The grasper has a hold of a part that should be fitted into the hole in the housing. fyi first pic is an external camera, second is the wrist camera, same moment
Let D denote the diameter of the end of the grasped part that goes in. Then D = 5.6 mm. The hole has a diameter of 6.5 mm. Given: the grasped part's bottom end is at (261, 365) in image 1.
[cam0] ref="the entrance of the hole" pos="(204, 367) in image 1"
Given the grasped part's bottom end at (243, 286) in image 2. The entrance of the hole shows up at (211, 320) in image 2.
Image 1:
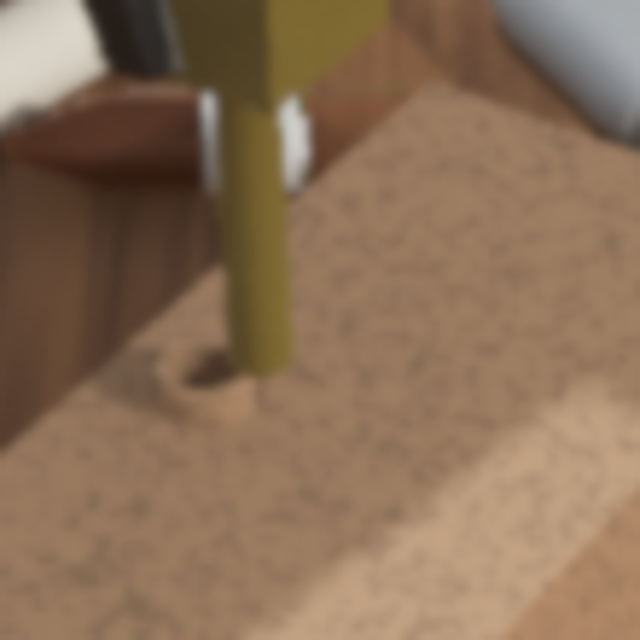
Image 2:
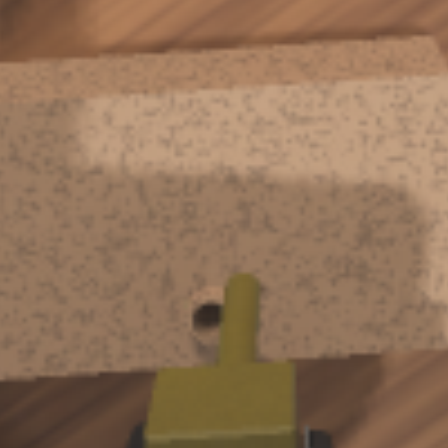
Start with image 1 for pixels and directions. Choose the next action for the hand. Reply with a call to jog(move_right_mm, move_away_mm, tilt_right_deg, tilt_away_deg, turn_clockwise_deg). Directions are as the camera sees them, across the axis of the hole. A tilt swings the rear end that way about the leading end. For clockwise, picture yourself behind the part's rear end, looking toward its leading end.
jog(-4.8, 11.1, 1, -2, 0)
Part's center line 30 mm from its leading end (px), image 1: (245, 60)
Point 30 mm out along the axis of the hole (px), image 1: (192, 80)
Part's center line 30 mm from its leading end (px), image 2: (232, 412)
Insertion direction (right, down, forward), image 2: [-0.04, -0.23, 0.97]
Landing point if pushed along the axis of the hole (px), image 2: (244, 260)
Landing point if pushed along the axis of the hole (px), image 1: (263, 444)
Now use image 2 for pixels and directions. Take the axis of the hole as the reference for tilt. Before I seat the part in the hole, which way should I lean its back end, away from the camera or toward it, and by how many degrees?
Toward the camera, by 1.9 degrees.
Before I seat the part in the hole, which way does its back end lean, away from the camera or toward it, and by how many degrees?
Away from the camera, by 1.9 degrees.
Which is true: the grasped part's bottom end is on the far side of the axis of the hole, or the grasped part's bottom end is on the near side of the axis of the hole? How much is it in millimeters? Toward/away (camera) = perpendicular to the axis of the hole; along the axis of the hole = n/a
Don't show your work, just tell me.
Near side, 11.2 mm
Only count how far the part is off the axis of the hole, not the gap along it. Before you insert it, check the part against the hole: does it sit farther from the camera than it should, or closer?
Closer
